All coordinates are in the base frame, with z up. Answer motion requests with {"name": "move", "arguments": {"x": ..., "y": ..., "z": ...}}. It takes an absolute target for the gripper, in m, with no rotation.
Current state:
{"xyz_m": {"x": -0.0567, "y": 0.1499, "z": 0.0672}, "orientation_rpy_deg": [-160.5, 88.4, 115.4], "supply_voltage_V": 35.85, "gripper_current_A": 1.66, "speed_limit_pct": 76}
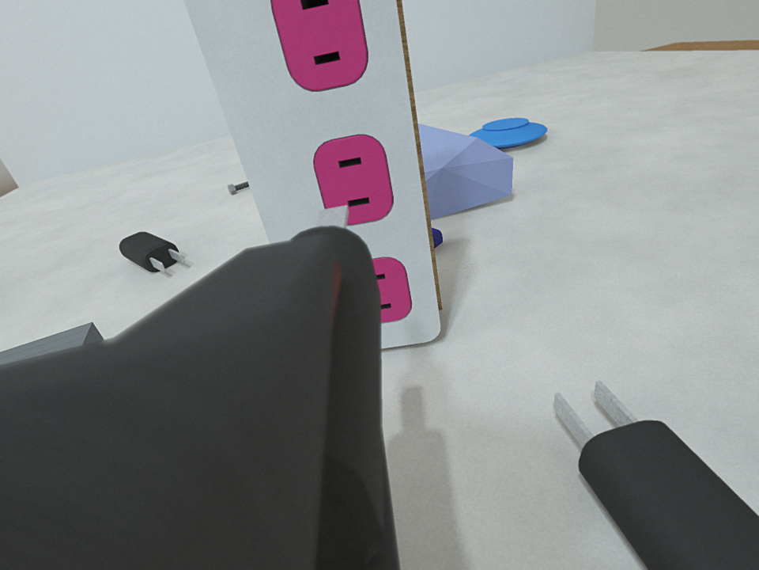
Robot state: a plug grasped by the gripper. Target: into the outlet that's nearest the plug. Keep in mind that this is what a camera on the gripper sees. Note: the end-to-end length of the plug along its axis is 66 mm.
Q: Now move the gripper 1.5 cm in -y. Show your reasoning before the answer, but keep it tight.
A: Now at {"x": -0.0567, "y": 0.1499, "z": 0.0672}
Move by {"x": 0.0000, "y": -0.0150, "z": 0.0000}
x: -0.0567 + 0.0000 = -0.0567
y: 0.1499 - 0.0150 = 0.1349
z: 0.0672 + 0.0000 = 0.0672
=> {"name": "move", "arguments": {"x": -0.0567, "y": 0.1349, "z": 0.0672}}
